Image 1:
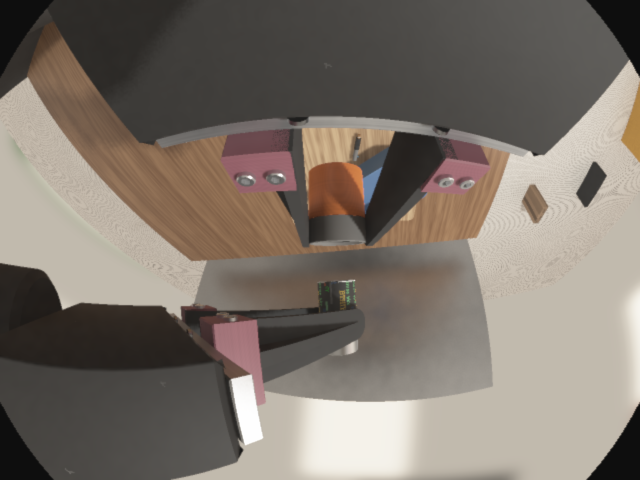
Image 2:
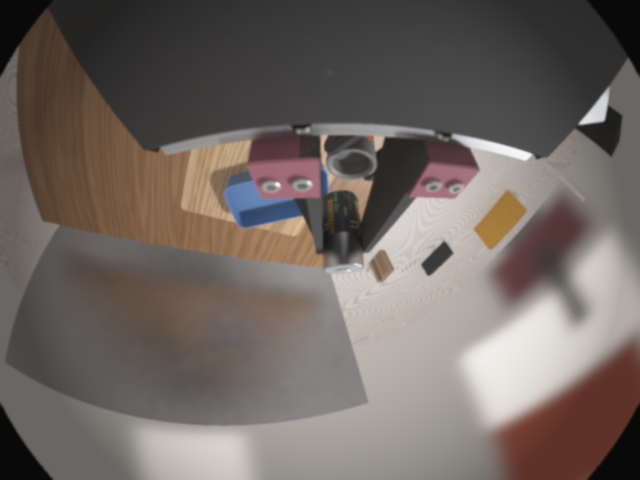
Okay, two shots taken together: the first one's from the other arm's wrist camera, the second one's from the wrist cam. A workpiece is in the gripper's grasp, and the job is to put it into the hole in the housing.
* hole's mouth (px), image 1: (337, 243)
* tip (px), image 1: (336, 280)
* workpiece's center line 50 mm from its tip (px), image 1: (339, 349)
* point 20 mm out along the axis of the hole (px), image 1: (338, 274)
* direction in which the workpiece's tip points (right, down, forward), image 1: [-0.05, -0.98, 0.18]
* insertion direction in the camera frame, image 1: [-0.02, -0.99, 0.10]
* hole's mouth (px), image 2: (351, 166)
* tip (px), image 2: (339, 199)
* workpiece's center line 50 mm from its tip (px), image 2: (343, 270)
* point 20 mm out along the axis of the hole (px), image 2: (351, 189)
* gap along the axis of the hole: 24.9 mm
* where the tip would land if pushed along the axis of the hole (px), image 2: (339, 170)
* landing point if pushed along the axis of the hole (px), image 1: (335, 244)
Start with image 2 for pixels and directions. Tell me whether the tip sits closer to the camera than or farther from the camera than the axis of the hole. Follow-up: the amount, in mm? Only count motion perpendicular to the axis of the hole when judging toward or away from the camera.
farther, 6.1 mm
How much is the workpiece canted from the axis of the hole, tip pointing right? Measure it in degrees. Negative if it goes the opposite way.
-5
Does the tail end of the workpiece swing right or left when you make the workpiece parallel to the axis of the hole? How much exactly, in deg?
left, 5 deg
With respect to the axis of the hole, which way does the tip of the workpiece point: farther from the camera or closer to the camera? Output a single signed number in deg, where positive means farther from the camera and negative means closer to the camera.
1
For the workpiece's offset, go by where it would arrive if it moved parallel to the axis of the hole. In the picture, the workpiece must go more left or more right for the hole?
More right
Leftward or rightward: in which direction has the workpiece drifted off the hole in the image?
Leftward
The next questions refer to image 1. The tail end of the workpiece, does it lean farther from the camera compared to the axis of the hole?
no
